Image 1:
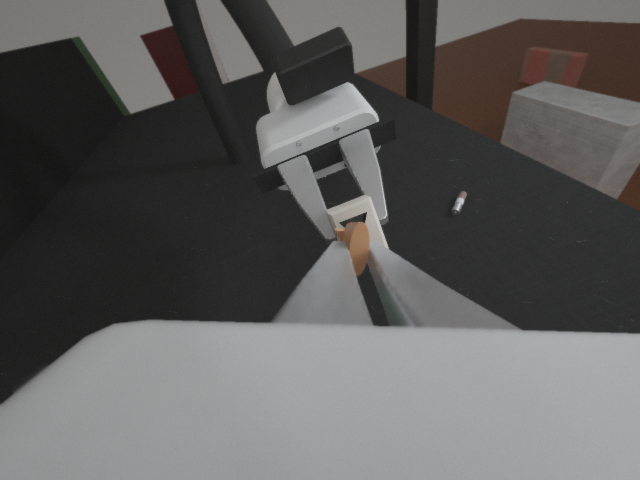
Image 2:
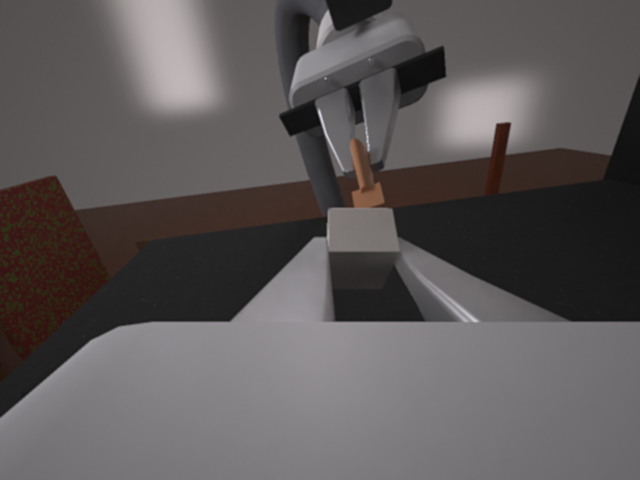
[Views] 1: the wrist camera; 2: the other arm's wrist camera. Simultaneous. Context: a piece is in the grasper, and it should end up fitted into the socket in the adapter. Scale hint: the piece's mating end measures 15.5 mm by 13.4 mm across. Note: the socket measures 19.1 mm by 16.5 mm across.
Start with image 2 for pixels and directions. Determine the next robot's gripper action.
Tilt the piece's rear end 4 degrees to the right and 3 degrees away from the viewer, pivoting on its tip. Twist it 26 degrees anticlockwise, as seen from its rear end. Move the piece 7.9 mm to the left and 4.0 mm toward the viewer. Then guide it straight in.
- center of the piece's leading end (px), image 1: [345, 236]
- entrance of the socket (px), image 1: [355, 225]
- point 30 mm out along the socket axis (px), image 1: [363, 234]
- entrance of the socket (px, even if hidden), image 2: [357, 222]
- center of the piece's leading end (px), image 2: [372, 211]
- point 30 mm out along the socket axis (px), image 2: [353, 178]
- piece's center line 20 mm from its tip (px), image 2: [366, 182]
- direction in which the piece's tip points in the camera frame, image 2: [0.07, 0.86, -0.51]
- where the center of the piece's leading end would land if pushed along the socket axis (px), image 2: [373, 225]
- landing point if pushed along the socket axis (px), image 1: [344, 233]
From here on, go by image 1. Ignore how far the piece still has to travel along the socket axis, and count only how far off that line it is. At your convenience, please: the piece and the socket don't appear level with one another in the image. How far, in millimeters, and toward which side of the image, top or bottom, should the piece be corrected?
Toward the top, 5.3 mm
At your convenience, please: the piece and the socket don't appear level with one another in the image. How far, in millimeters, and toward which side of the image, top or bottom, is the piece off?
Toward the bottom, 5.3 mm
